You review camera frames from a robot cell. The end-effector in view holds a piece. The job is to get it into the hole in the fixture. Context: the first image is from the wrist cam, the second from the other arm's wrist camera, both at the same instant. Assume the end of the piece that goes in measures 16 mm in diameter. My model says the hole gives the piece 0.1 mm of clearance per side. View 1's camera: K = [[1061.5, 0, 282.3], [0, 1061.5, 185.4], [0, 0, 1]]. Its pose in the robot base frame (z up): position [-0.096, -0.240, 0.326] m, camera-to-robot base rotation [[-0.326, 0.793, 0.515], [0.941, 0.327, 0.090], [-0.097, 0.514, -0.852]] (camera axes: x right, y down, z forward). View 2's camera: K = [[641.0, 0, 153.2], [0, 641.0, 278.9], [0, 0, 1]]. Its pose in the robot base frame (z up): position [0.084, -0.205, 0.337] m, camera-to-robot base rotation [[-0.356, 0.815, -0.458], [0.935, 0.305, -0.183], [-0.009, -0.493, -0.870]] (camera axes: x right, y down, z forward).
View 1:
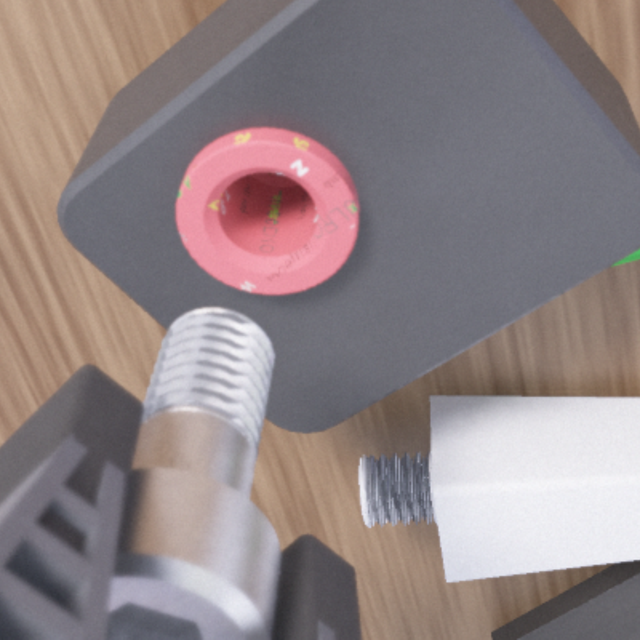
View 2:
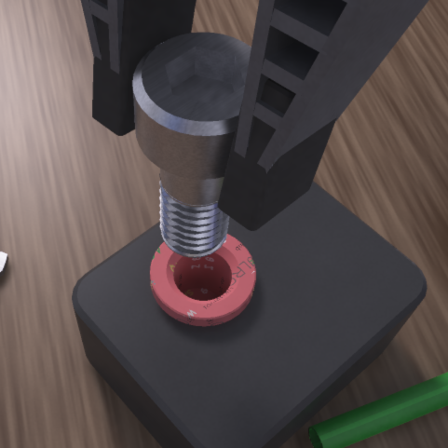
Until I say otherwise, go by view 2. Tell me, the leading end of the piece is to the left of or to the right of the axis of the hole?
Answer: left
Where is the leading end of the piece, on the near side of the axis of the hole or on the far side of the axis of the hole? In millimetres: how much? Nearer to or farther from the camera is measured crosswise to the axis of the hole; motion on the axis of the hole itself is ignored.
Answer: near side, 4.8 mm
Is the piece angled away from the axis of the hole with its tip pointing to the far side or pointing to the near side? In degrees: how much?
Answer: 0°
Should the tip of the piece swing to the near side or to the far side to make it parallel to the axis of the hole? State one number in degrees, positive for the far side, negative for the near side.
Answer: 0
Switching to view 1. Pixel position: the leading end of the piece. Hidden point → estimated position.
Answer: (219, 349)
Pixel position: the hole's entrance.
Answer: (266, 222)
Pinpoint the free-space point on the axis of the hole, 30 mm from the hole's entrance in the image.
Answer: (241, 342)
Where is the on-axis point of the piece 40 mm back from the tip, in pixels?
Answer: (162, 585)
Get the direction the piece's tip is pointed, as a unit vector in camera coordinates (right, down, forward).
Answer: [0.10, -0.51, 0.85]
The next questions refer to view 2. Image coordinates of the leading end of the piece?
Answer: (193, 231)
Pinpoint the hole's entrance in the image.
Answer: (203, 271)
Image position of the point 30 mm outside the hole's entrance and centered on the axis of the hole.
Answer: (210, 206)
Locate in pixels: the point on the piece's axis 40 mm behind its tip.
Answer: (202, 107)
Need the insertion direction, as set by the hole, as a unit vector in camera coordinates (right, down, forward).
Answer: [0.01, 0.49, 0.87]
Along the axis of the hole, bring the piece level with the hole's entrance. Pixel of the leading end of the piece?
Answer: (189, 285)
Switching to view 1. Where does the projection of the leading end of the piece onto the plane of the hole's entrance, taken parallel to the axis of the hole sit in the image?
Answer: (243, 244)
